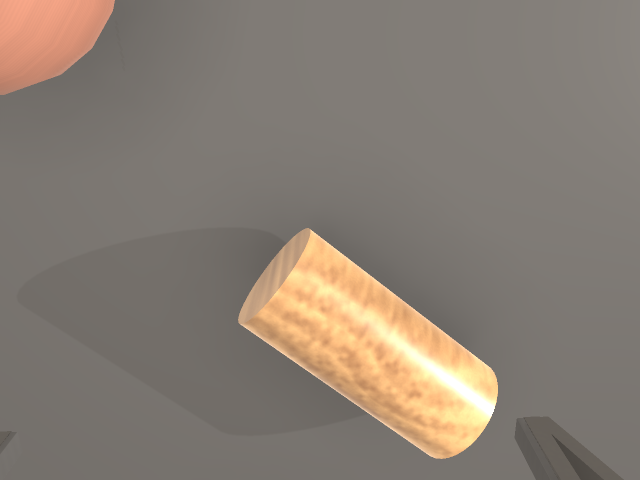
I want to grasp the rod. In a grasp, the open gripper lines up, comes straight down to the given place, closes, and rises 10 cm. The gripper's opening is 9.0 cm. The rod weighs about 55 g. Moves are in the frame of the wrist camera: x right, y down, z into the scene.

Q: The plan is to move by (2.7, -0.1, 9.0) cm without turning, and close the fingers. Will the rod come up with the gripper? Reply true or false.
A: true
